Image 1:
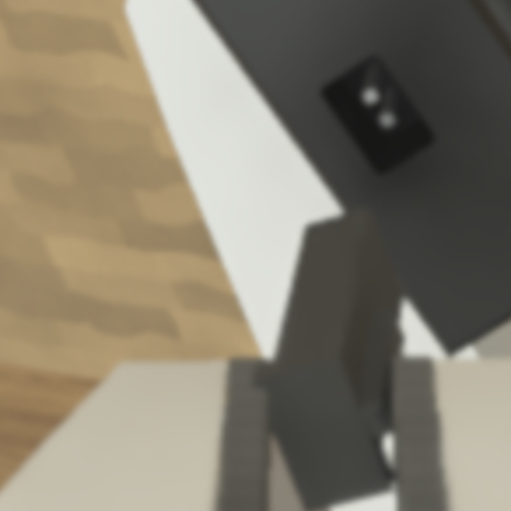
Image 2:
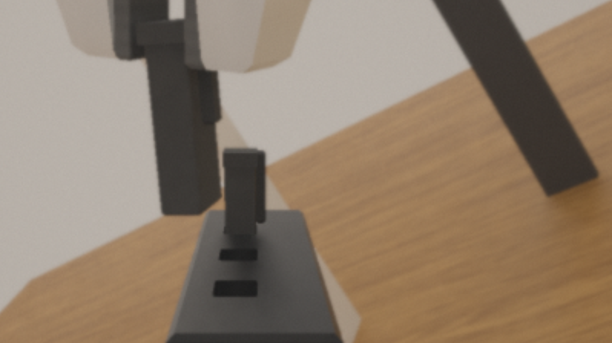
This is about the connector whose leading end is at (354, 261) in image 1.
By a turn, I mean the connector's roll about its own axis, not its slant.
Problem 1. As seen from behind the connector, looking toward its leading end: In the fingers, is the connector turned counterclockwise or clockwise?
counterclockwise
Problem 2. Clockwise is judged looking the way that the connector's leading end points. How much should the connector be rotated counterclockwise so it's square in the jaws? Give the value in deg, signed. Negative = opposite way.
-19
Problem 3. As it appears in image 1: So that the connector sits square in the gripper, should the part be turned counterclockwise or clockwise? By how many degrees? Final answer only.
19° clockwise
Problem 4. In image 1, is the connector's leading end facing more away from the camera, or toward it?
away
